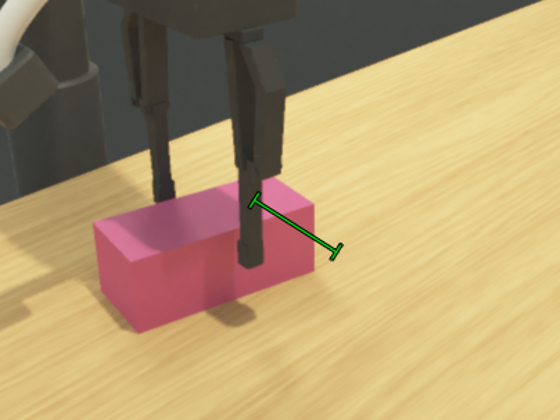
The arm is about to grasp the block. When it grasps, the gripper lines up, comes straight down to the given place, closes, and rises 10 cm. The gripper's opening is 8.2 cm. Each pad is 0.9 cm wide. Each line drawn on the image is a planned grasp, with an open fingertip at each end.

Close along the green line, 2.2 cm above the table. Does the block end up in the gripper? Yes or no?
Yes
